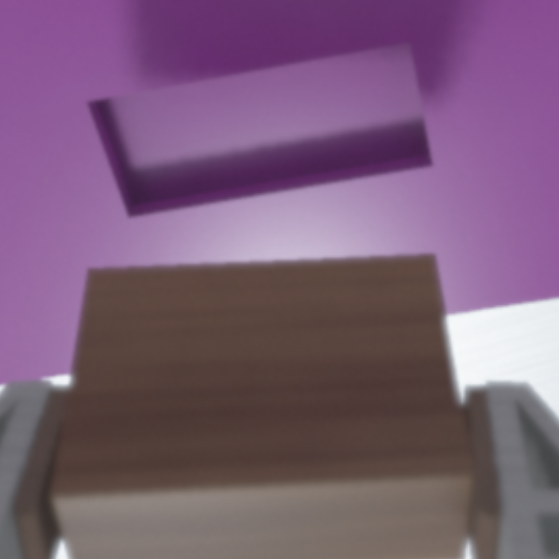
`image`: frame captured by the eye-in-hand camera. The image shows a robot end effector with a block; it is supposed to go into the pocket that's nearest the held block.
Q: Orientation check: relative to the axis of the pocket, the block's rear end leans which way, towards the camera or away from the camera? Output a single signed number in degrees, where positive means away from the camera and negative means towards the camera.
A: 6.4
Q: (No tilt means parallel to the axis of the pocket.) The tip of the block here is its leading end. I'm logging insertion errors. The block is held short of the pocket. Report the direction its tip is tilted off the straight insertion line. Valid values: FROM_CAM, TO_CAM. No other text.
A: TO_CAM
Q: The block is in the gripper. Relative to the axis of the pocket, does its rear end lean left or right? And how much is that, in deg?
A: right, 5.1 deg
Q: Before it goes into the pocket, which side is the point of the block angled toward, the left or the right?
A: It's angled toward the left.
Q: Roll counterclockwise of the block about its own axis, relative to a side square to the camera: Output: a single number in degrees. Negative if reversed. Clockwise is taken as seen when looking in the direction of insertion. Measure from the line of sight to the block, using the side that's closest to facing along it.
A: 2.1
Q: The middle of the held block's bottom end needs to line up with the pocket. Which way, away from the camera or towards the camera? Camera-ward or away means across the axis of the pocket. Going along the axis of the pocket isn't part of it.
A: towards
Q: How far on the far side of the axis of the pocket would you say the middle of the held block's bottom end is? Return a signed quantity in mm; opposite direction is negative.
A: 7.8
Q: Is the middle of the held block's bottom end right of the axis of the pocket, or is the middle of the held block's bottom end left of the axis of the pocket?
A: right
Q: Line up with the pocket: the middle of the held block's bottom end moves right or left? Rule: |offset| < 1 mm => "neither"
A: left
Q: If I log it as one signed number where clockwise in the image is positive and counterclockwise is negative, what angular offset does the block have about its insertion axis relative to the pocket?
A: 11.3°
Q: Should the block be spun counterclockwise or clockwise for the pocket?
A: Counterclockwise
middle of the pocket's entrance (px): [262, 134]
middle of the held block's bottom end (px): [266, 306]
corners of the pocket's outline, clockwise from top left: [86, 101], [409, 42], [433, 166], [128, 218]
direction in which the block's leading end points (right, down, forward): [-0.07, -0.63, 0.77]
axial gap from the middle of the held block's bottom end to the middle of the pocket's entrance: 23.2 mm
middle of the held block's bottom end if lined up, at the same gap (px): [246, 242]
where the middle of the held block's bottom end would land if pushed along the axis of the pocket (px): [279, 192]
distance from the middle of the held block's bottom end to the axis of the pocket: 8.3 mm
